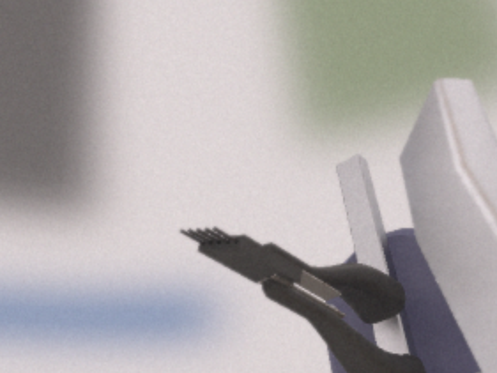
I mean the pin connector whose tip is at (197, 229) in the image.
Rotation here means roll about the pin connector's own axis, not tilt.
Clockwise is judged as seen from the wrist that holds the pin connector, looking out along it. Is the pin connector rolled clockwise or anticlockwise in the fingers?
Anticlockwise
